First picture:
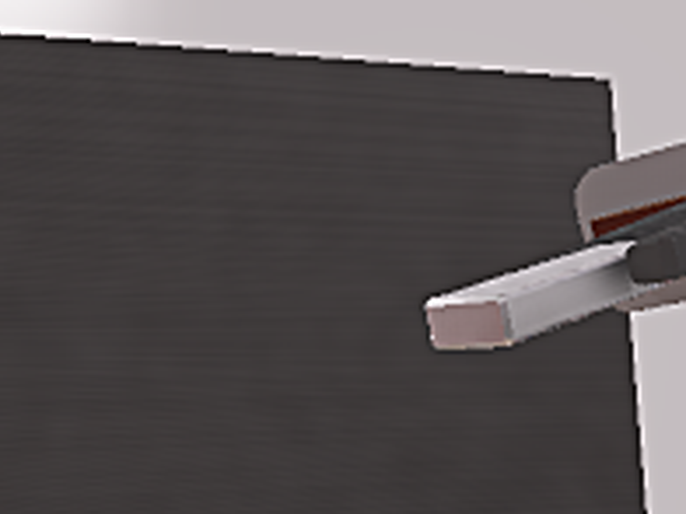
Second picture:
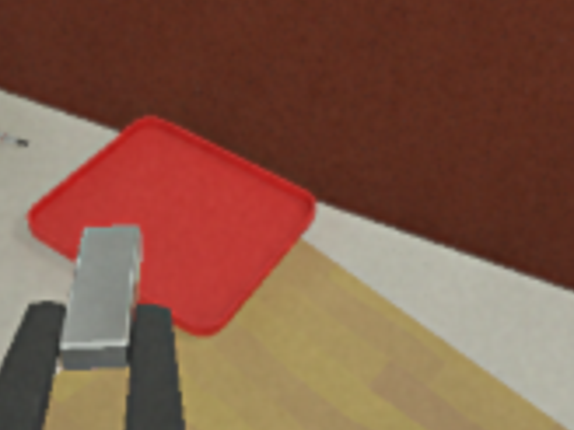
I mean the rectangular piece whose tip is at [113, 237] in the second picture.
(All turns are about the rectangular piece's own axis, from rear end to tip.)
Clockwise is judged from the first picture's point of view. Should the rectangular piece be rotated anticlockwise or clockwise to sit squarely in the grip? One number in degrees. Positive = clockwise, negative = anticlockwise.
-6
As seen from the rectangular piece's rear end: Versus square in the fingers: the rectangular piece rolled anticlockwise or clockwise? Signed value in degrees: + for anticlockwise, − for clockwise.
+6
